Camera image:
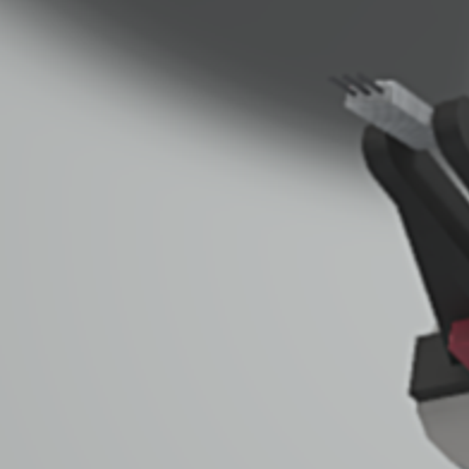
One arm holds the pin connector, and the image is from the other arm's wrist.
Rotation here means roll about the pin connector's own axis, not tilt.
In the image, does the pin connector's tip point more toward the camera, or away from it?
Toward

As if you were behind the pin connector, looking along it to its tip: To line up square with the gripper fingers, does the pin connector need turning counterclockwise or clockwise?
Clockwise
